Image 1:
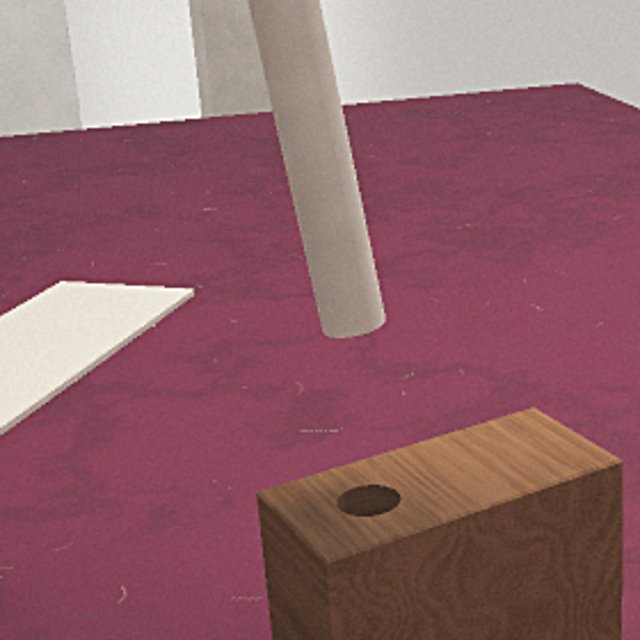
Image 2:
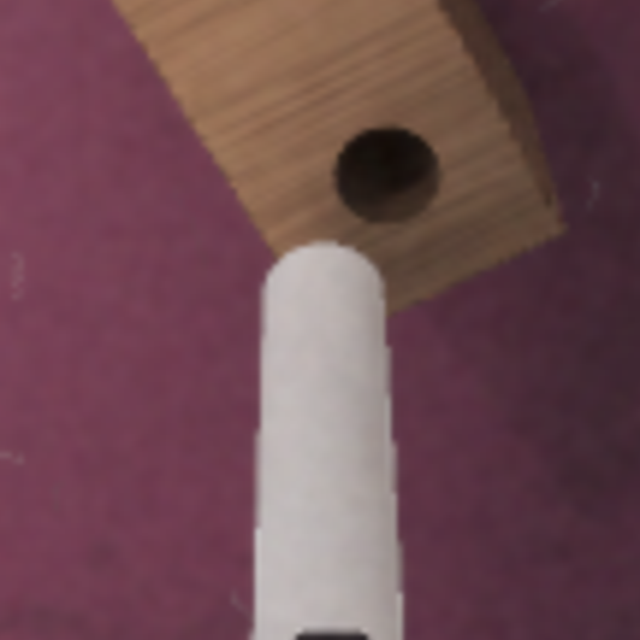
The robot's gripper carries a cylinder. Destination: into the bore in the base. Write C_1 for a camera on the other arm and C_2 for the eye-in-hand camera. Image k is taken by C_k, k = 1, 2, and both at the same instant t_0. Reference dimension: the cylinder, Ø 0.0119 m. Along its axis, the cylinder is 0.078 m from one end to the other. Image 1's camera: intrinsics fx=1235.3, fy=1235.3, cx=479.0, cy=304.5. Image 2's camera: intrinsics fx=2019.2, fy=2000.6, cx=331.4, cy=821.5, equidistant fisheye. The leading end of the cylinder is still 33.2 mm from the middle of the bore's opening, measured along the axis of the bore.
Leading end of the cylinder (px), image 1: (354, 324)
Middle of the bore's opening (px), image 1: (368, 500)
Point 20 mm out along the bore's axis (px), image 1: (361, 404)
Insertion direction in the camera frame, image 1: [0.03, 0.94, 0.34]
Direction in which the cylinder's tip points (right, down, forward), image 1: [0.16, 0.92, 0.36]
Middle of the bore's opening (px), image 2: (387, 175)
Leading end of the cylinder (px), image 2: (323, 295)
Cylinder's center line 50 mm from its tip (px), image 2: (328, 612)
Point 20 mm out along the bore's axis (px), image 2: (391, 239)
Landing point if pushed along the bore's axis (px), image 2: (324, 181)
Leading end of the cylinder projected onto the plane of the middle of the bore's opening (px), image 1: (365, 482)
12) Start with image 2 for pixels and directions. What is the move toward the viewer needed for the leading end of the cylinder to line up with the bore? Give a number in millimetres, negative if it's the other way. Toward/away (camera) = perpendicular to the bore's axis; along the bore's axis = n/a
0.5
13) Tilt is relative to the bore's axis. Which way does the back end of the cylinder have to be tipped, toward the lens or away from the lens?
Toward the lens
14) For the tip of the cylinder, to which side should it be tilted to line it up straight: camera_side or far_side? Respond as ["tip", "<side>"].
["tip", "far_side"]
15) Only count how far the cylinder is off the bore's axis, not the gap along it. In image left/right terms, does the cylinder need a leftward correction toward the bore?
No
